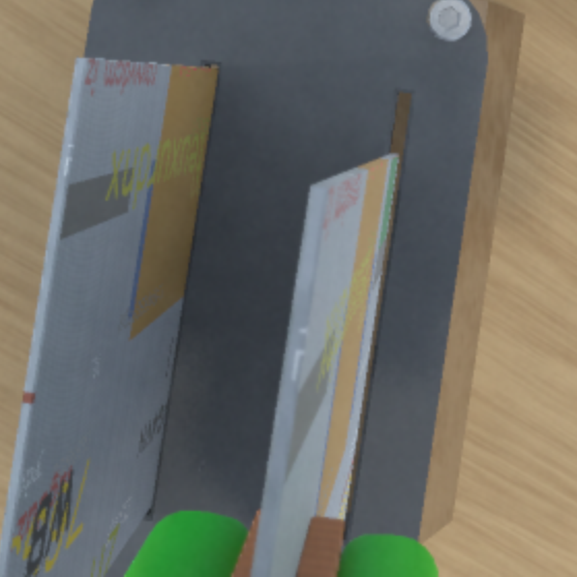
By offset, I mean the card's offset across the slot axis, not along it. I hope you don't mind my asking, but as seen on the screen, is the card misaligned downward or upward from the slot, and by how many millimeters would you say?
Downward, 7.0 mm
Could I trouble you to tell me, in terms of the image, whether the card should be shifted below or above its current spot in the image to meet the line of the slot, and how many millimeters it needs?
Above, 7.0 mm
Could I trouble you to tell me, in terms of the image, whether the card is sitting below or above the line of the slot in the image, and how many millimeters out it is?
Below, 7.0 mm
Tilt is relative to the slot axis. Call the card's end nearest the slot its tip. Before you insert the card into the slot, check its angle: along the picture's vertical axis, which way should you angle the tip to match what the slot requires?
Up
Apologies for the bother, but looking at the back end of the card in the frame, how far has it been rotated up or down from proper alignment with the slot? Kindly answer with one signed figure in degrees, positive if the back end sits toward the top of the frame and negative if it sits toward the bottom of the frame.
+2°
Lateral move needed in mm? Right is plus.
1.1 mm
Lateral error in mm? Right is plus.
-1.1 mm
